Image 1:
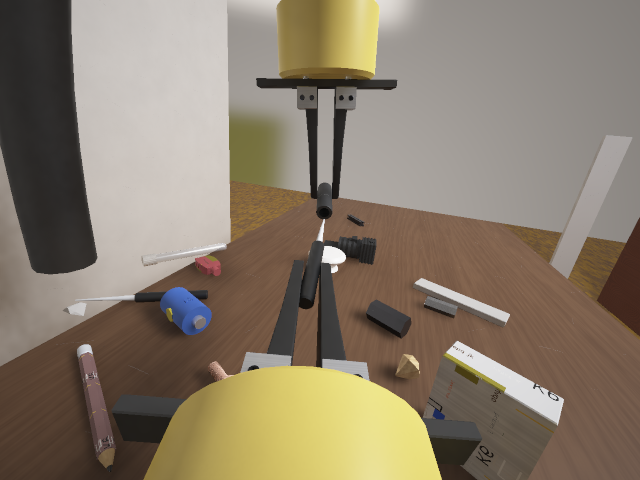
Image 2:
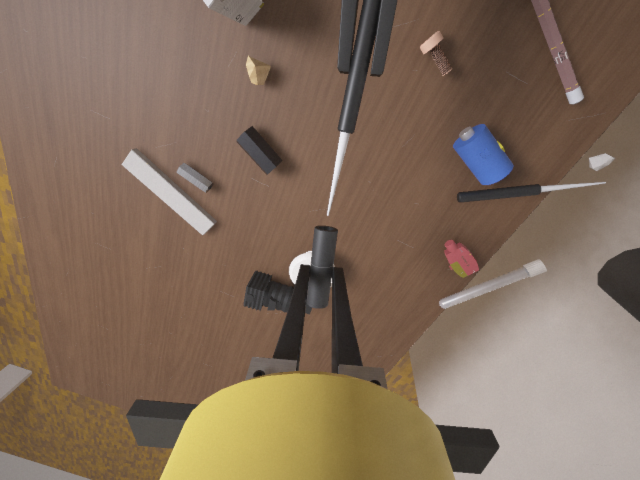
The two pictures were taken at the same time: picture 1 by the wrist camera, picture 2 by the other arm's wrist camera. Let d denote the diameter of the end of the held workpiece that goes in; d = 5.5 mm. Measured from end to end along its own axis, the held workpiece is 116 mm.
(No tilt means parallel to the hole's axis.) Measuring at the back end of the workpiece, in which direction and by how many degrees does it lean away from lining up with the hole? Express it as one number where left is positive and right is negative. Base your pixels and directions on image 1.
+5°

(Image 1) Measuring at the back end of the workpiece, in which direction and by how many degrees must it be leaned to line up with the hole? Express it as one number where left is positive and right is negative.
-5°

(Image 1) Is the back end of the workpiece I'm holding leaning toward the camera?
Yes.

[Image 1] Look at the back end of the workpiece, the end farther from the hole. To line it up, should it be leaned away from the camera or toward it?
Away

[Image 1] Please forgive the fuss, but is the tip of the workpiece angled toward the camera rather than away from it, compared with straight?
No

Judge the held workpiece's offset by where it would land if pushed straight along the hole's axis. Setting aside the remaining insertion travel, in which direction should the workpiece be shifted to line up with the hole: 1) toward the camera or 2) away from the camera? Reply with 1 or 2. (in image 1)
1
